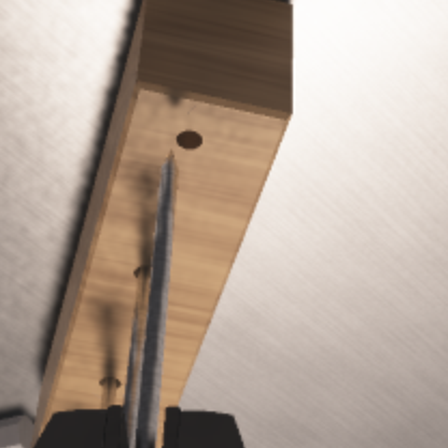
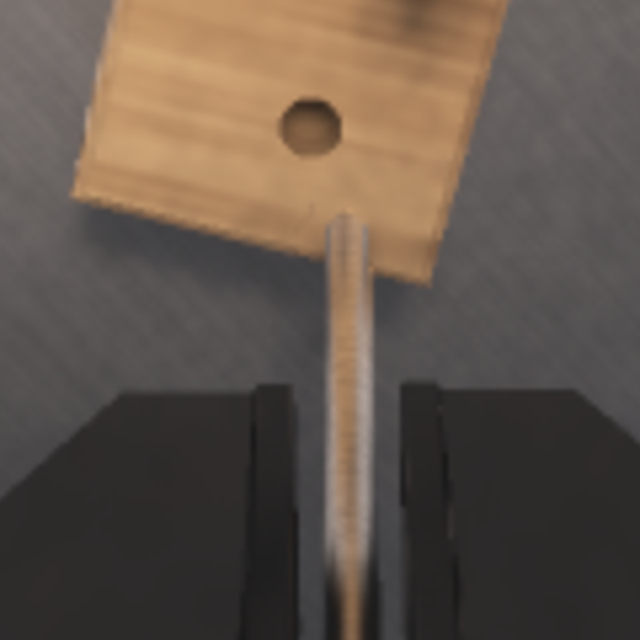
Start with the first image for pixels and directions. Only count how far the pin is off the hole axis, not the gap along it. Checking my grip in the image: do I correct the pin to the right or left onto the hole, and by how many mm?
Right, 2 mm
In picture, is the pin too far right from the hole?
No
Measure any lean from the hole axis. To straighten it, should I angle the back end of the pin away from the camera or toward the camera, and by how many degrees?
Toward the camera, 2 degrees
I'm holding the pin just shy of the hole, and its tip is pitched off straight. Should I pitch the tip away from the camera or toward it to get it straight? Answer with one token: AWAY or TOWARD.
AWAY
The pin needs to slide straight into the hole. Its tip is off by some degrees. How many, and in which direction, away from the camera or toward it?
2 degrees, toward the camera.
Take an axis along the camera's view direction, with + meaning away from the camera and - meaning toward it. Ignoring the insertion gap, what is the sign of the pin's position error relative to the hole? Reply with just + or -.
-
